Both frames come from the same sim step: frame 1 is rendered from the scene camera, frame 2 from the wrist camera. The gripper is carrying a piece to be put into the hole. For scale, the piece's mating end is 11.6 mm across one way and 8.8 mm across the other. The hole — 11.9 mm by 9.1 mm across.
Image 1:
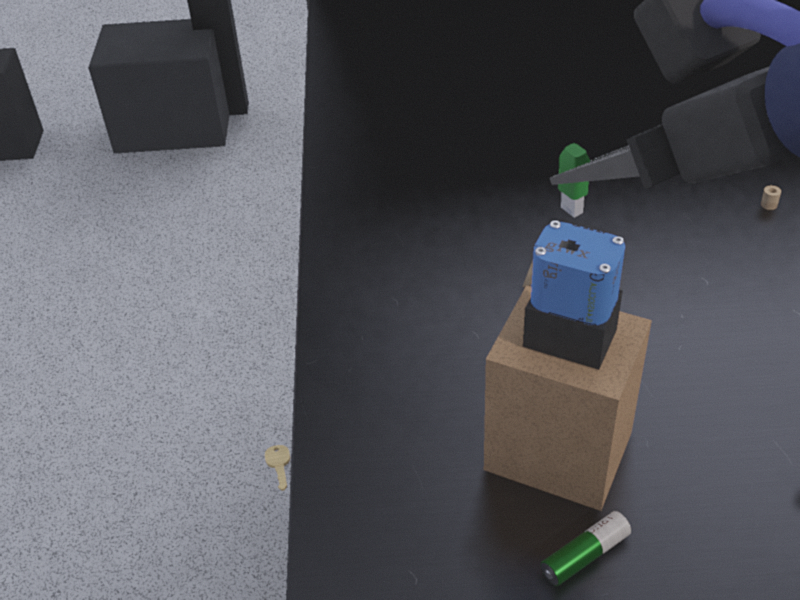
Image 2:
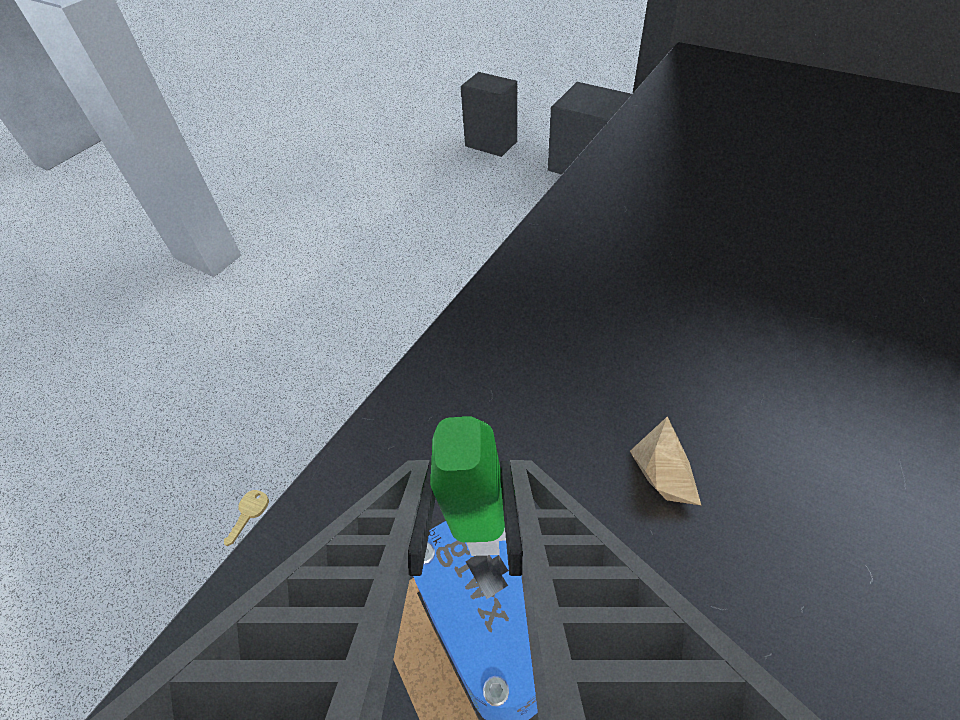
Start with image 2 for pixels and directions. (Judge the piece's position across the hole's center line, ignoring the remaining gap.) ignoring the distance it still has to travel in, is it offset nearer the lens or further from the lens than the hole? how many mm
further from the lens, 1.4 mm
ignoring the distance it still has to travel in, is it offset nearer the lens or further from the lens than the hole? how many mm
further from the lens, 1.4 mm
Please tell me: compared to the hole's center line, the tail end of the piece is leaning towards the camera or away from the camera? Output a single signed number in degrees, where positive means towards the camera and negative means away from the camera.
1.3
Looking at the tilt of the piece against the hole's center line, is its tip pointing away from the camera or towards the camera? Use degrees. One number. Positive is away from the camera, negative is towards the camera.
1.3
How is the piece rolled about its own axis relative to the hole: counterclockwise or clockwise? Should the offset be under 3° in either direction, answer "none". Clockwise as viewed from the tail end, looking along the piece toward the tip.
clockwise
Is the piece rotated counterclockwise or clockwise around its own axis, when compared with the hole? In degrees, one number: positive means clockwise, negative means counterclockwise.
30.3
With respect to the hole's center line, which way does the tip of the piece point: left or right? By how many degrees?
4.0° right
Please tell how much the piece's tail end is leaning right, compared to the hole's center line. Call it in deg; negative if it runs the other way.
-4.0
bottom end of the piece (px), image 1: (571, 210)
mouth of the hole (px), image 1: (569, 245)
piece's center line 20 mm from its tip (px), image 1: (573, 184)
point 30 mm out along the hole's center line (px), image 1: (573, 206)
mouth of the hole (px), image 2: (486, 573)
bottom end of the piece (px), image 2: (485, 531)
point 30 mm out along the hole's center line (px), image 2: (481, 531)
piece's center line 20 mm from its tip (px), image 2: (475, 498)
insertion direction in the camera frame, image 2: [0.05, 0.62, 0.78]
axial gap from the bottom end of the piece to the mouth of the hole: 26.1 mm
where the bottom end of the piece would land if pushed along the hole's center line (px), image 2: (489, 567)
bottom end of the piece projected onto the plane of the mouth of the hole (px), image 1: (568, 243)
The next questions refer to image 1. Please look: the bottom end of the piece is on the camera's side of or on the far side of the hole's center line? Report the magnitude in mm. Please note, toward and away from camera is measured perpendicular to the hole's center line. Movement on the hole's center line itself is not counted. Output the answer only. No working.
1.7 mm to the far side
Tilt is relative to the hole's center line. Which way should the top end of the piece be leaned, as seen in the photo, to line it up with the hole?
Right
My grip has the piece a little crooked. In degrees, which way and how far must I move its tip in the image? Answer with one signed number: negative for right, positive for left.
1.5°
